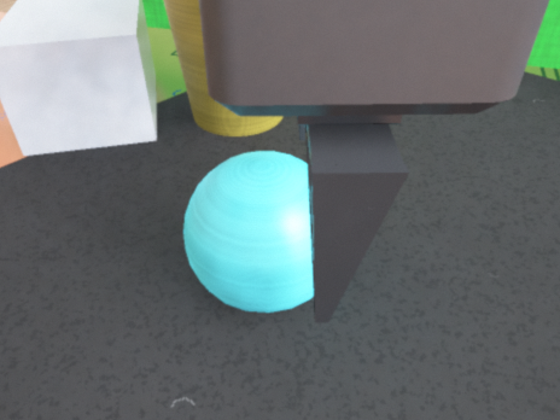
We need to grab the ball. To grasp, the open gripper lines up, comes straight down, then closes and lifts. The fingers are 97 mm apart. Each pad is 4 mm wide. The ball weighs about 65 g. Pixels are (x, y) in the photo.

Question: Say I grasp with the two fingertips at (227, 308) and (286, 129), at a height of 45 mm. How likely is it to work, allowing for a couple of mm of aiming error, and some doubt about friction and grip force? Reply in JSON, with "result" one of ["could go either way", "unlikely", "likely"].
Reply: {"result": "could go either way"}
